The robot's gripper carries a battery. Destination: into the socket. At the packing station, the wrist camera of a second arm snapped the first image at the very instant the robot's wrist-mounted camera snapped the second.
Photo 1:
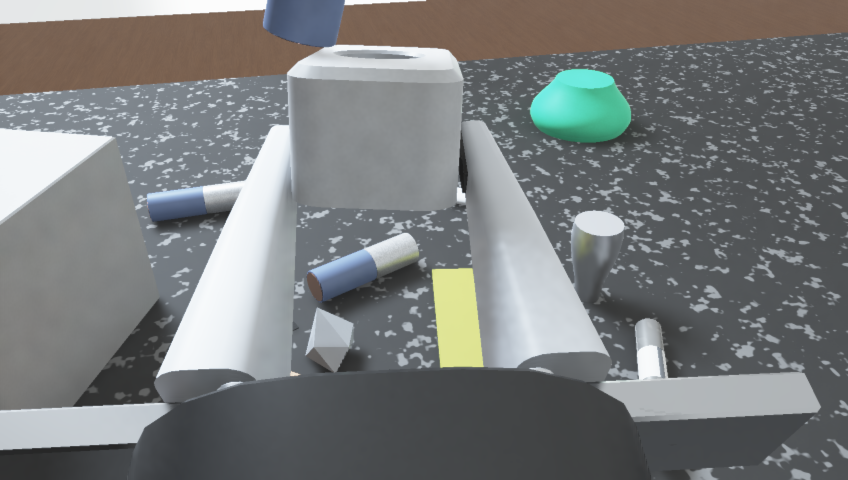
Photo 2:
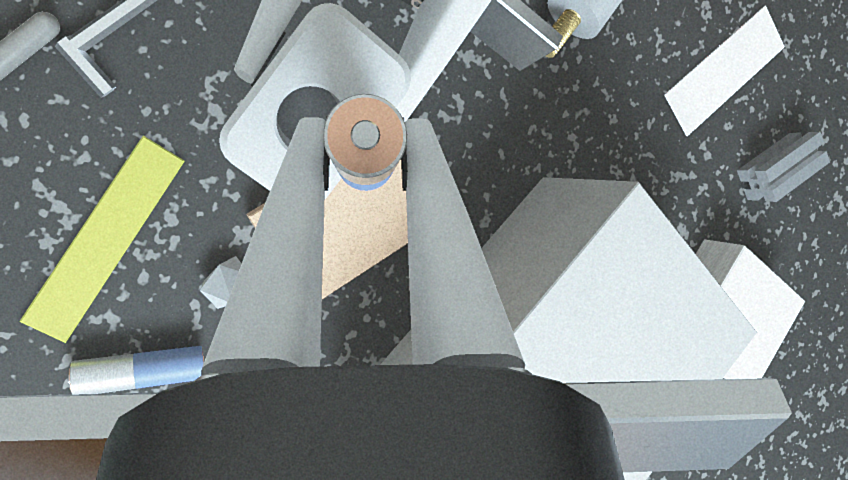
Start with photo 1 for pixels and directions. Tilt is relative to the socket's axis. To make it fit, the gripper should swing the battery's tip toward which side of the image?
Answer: Right

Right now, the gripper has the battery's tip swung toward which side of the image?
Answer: Left

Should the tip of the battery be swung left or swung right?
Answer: It should be swung right.

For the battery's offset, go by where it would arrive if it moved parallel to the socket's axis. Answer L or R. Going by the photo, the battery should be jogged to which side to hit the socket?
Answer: R

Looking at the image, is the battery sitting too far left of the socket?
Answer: Yes

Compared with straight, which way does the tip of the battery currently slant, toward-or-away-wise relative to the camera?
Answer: Away from the camera

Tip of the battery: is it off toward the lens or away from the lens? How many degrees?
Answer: Away from the lens, 8°
